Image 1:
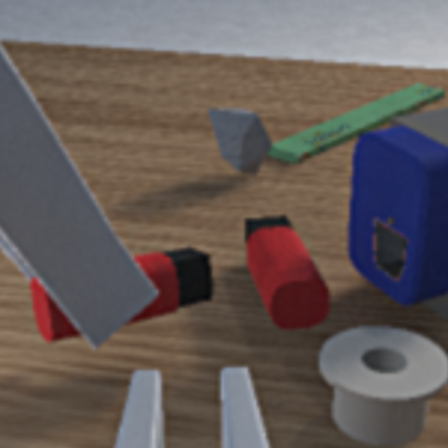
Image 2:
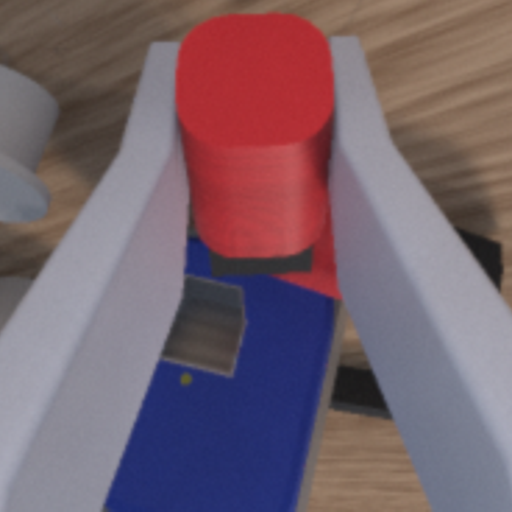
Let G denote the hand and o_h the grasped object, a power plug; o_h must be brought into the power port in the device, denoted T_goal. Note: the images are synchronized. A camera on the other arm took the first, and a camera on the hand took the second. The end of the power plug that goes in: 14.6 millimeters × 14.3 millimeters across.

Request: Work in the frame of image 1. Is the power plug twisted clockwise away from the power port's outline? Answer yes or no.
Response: No
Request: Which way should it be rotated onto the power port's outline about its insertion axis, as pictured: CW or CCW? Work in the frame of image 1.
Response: CW
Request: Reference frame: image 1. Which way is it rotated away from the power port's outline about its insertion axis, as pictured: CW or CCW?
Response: CCW
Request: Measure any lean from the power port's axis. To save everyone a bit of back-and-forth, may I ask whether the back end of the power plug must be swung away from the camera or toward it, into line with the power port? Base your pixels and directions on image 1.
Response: Toward
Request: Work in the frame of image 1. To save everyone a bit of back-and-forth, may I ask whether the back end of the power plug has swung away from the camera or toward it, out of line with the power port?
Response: Away
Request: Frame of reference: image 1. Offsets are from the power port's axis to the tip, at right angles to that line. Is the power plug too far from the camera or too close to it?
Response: Too far from the camera, by 12.2 mm.
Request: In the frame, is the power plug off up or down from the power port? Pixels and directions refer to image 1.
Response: up
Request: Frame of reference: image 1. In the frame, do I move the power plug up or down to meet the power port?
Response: down
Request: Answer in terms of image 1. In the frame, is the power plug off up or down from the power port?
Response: up
